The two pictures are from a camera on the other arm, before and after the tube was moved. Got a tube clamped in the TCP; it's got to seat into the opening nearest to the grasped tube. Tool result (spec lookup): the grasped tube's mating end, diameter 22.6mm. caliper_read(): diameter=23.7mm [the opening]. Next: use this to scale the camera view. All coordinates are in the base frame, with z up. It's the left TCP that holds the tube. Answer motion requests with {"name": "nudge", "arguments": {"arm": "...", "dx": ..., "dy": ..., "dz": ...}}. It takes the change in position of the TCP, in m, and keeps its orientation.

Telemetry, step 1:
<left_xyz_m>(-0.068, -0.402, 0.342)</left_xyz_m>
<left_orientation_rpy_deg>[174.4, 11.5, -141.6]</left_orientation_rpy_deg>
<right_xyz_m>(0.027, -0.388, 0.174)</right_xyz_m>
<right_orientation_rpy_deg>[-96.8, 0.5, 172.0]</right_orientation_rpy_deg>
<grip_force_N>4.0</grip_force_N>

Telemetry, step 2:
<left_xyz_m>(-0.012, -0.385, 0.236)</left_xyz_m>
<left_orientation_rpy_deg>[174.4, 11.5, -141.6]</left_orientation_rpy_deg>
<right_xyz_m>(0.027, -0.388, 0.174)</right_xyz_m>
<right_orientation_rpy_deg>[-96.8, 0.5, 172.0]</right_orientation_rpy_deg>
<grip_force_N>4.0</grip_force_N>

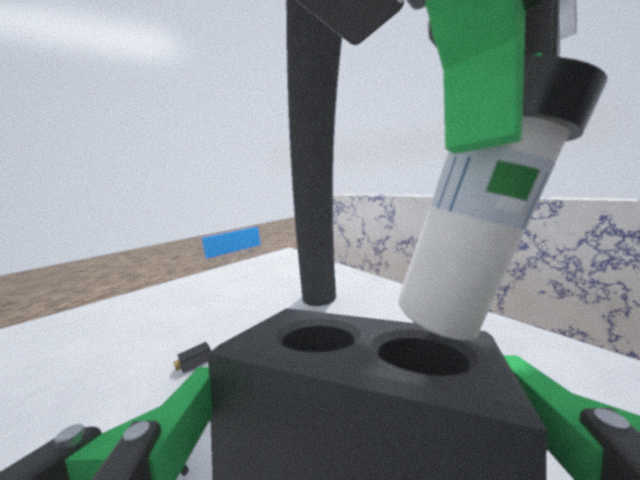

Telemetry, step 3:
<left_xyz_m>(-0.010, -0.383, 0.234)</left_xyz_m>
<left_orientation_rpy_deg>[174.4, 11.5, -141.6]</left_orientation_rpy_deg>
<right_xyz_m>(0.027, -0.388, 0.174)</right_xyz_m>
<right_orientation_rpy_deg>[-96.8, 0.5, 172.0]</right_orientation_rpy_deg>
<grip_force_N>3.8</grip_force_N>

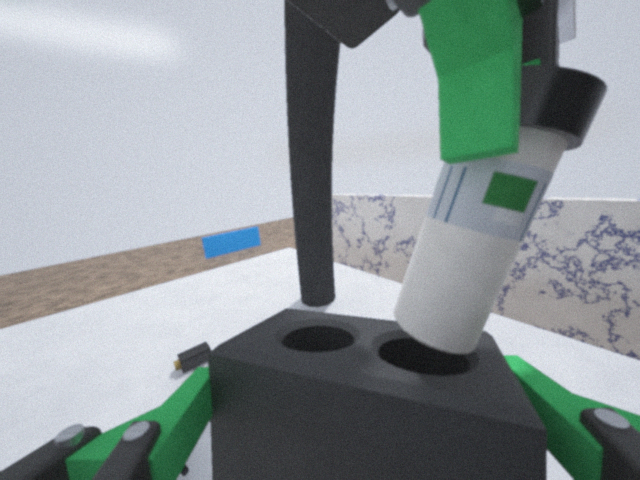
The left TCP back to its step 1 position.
{"name": "nudge", "arguments": {"arm": "left", "dx": -0.058, "dy": -0.019, "dz": 0.108}}
